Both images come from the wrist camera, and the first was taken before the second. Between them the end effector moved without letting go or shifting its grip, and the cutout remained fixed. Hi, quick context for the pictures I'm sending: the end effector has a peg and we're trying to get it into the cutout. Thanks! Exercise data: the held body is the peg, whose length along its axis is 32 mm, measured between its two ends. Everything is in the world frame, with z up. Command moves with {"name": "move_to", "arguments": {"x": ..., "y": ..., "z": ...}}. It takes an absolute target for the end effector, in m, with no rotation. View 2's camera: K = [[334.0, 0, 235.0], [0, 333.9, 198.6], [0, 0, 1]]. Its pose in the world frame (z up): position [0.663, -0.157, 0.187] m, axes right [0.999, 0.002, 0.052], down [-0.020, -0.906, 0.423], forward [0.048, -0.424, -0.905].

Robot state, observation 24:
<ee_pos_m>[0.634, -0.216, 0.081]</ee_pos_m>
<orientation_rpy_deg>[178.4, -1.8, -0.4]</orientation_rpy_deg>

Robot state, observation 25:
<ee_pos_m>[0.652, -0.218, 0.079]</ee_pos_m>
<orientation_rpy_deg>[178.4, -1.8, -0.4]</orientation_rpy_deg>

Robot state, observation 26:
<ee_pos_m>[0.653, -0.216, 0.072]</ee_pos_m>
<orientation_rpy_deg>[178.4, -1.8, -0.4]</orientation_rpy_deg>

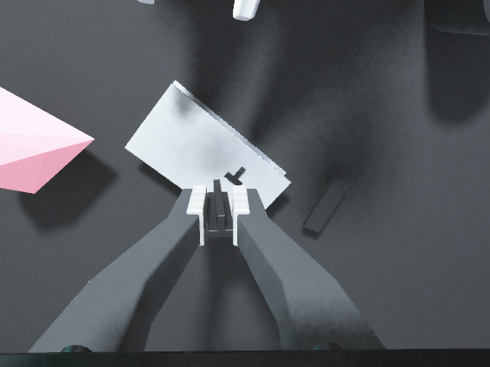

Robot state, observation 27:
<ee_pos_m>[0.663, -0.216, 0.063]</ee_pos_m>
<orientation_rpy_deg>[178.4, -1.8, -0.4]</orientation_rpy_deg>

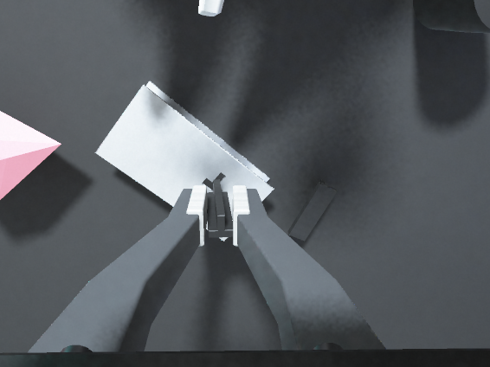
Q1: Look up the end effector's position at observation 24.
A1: [0.634, -0.216, 0.081]
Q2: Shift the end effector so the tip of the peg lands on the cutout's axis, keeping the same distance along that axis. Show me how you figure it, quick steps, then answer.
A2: Now at [0.663, -0.216, 0.063]
Move by [0.000, 0.002, 0.000]
x: 0.663 + 0.000 = 0.663
y: -0.216 + 0.002 = -0.214
z: 0.063 + 0.000 = 0.063
Final answer: {"name": "move_to", "arguments": {"x": 0.663, "y": -0.214, "z": 0.063}}
